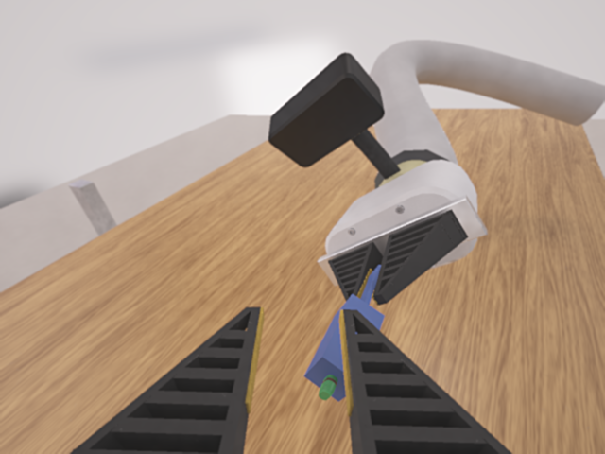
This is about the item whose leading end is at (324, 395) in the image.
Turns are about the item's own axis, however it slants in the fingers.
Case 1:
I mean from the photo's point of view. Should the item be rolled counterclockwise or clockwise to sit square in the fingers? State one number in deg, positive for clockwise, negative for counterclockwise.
27
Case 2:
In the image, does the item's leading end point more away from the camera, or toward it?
Toward
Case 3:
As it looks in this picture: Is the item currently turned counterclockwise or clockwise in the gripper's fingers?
Counterclockwise
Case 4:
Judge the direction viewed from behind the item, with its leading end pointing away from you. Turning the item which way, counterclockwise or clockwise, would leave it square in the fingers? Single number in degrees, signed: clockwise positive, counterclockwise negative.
-27
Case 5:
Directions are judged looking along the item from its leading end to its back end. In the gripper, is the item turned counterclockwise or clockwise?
Counterclockwise
